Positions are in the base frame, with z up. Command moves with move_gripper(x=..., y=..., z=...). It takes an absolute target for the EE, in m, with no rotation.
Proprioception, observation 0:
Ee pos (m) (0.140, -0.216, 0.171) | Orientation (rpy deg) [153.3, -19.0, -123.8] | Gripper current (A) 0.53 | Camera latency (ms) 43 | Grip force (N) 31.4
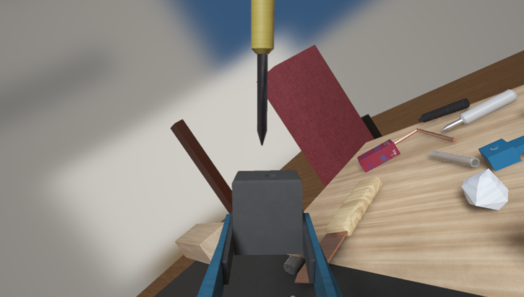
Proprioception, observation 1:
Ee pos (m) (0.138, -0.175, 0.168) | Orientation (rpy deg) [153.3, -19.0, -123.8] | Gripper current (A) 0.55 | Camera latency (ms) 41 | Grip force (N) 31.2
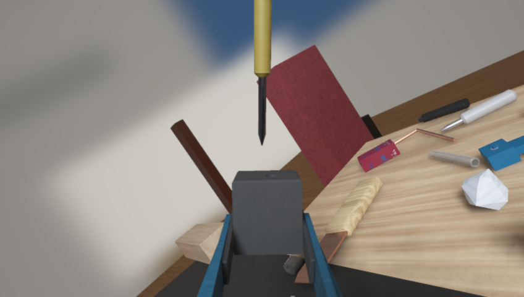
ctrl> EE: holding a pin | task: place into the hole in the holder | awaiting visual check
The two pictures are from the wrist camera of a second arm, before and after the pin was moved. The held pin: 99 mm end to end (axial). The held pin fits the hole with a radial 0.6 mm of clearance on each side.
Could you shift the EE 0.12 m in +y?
move_gripper(x=0.138, y=-0.055, z=0.168)

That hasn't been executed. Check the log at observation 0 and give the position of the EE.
(0.140, -0.216, 0.171)
